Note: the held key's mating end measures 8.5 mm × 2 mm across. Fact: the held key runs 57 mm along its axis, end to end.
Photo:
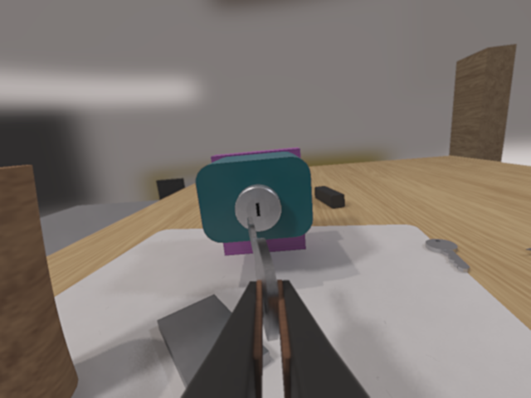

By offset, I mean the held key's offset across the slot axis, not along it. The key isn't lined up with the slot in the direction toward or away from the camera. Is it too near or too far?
Too near

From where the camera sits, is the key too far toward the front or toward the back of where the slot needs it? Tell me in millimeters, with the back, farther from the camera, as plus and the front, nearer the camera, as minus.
-4 mm

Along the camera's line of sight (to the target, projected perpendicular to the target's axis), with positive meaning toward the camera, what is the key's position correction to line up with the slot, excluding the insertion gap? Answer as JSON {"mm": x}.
{"mm": -4}

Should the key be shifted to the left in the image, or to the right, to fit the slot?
It should be shifted to the right.

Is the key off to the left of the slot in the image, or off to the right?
It's off to the left.

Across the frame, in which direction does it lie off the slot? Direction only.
left

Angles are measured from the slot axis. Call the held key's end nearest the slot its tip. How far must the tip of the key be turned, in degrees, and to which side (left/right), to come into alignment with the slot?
12 degrees, right

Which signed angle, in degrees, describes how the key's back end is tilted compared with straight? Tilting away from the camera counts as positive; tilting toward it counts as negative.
+10°

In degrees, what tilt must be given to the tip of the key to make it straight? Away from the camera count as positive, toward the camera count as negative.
+10°

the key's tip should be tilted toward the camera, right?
no
